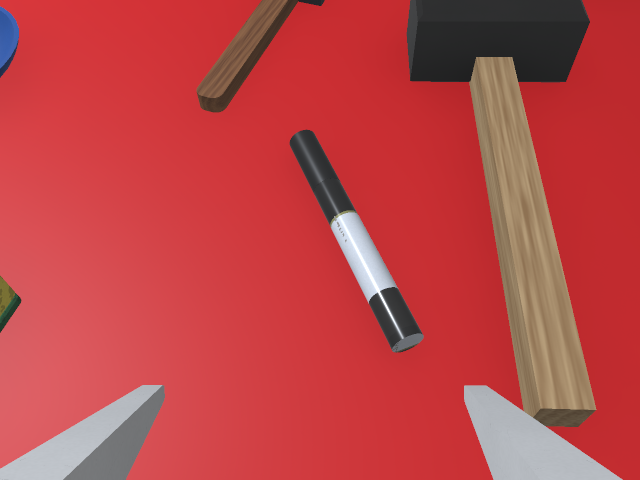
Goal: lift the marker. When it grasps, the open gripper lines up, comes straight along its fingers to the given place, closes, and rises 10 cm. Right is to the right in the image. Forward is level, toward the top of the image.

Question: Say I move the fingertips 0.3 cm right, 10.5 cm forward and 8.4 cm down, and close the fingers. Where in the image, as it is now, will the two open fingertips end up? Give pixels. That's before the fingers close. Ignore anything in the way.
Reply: (243, 251) and (411, 251)

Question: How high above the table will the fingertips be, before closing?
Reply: 1.1 cm

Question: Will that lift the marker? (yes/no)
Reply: yes

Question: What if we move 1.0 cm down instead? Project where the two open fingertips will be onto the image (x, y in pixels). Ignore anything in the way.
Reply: (173, 403) and (457, 404)

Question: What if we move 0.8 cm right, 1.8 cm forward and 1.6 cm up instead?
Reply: (190, 309) and (495, 308)
